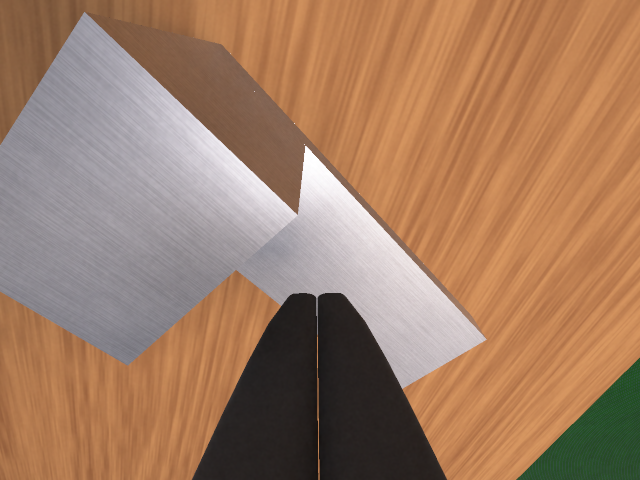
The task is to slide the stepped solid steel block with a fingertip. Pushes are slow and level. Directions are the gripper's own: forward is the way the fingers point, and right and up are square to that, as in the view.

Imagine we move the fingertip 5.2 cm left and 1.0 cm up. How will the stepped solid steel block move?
It slides, and turns clockwise by about 15° (seen from above).

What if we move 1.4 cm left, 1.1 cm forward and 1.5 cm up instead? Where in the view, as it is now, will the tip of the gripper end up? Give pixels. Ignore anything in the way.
(267, 238)
